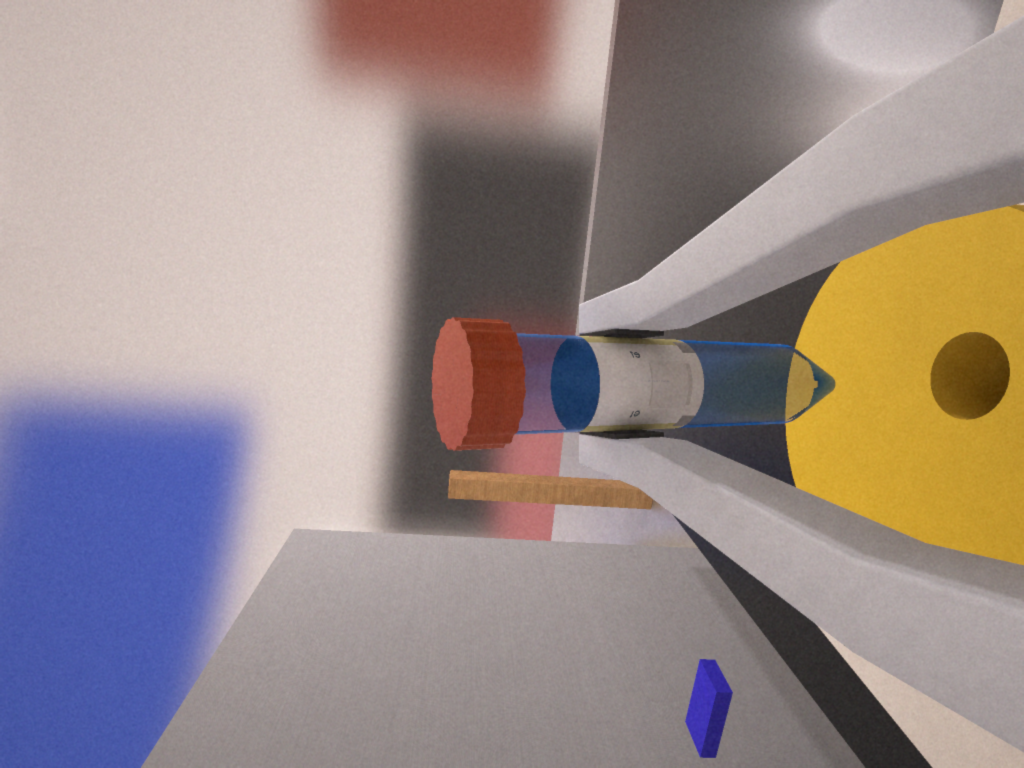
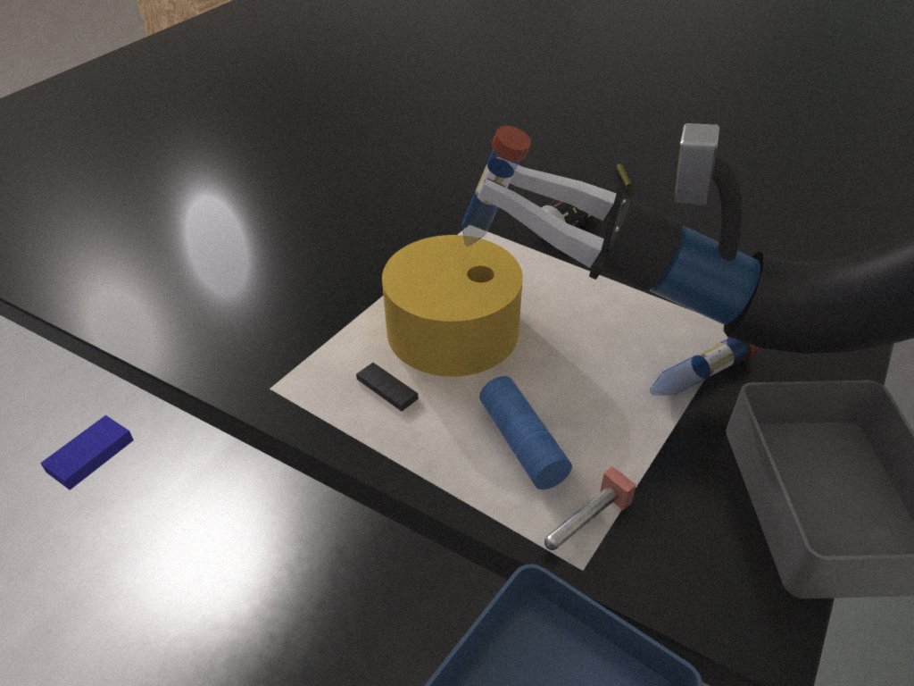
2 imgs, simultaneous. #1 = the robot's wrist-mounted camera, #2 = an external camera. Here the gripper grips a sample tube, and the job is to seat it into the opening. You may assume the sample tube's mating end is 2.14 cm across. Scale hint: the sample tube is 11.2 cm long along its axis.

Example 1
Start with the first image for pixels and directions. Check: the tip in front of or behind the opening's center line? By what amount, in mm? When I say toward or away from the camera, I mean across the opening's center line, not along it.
behind, 10.5 mm

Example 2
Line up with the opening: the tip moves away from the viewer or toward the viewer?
toward

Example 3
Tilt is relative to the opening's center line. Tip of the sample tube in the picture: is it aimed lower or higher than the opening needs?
higher

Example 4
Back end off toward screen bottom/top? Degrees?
Toward screen bottom, 3°

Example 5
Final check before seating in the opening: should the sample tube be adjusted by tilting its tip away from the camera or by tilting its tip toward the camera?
It should be adjusted by tilting its tip 19° toward the camera.

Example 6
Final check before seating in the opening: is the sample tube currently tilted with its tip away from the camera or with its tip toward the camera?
It is tilted with its tip 19° away from the camera.
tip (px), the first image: (826, 384)
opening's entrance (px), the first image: (967, 375)
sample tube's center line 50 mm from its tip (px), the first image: (689, 384)
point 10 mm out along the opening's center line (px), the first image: (932, 373)
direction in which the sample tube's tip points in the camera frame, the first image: [0.91, 0.00, 0.41]
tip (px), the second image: (467, 244)
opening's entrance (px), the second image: (480, 274)
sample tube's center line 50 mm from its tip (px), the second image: (486, 200)
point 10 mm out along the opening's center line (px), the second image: (480, 264)
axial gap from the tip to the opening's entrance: 32.3 mm
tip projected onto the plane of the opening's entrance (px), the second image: (467, 275)
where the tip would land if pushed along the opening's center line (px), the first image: (932, 392)

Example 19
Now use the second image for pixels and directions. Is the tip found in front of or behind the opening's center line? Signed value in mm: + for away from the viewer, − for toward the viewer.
-1.5

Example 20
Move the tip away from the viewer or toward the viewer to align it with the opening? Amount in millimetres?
away, 1.5 mm
